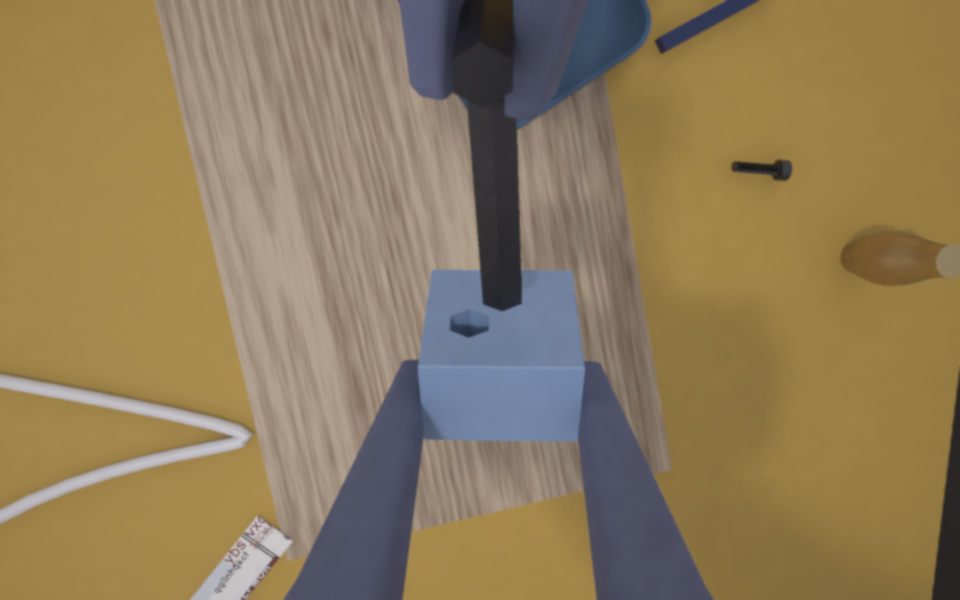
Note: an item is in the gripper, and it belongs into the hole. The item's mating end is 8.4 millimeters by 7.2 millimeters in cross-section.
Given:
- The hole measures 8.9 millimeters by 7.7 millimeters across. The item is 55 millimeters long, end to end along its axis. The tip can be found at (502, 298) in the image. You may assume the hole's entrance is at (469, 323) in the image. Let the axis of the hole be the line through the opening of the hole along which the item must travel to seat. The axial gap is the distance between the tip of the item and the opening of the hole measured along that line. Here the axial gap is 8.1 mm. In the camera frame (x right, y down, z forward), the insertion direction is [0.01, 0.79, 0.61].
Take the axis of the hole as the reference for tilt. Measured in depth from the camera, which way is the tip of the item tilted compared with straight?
Away from the camera
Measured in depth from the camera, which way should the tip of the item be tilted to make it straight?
Toward the camera
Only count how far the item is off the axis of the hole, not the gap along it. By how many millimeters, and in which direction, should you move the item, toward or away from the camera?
2.8 mm away from the camera
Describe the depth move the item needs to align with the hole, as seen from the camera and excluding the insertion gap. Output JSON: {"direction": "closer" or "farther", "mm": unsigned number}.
{"direction": "farther", "mm": 2.8}
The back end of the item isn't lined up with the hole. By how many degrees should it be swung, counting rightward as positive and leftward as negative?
+3°
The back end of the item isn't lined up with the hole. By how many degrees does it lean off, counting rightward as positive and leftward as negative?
-3°
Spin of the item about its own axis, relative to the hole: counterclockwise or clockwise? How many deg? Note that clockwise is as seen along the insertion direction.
1° clockwise
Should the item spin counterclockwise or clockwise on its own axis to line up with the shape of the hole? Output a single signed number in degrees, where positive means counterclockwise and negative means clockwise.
1
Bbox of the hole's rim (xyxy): [449, 309, 489, 337]
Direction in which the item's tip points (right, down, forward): [0.06, 0.75, 0.65]
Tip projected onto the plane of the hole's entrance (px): (502, 331)
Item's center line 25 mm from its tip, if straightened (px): (503, 179)
